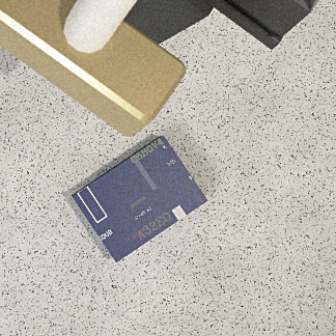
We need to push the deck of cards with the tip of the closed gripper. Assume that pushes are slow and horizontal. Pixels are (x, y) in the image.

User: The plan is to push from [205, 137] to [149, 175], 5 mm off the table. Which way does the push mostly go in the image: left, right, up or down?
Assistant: left

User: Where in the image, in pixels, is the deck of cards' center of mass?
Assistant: [138, 197]

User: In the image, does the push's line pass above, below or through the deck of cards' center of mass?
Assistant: Above it

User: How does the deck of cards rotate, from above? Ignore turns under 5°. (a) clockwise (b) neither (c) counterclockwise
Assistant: c
